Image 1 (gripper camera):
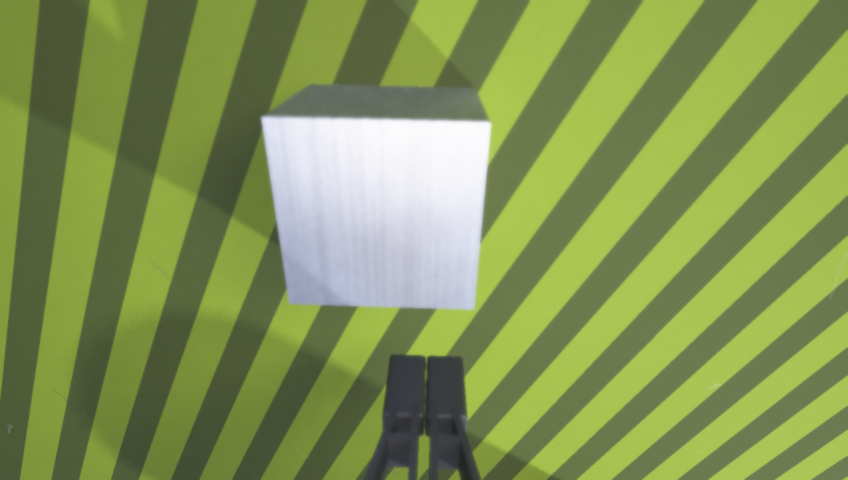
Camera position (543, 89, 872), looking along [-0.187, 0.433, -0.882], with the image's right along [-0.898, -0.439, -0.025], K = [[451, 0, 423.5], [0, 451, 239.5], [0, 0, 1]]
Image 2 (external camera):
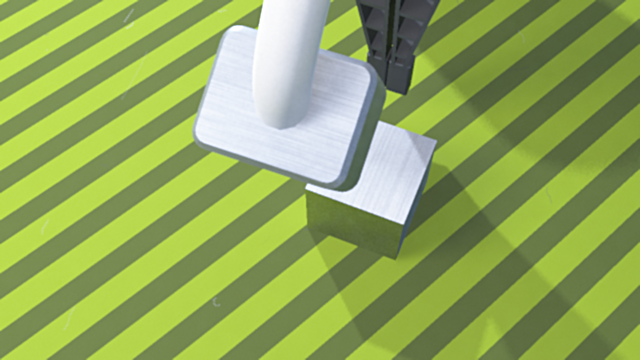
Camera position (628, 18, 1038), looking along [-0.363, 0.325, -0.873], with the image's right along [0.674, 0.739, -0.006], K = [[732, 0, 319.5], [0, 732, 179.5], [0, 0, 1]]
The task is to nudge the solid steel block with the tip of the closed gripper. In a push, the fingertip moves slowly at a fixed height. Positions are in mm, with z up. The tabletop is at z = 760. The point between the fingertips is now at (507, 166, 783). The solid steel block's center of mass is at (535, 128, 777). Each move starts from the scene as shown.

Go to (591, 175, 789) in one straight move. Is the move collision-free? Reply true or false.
true

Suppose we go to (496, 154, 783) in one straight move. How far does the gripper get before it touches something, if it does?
All the way

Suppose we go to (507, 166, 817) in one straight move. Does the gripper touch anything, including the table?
No
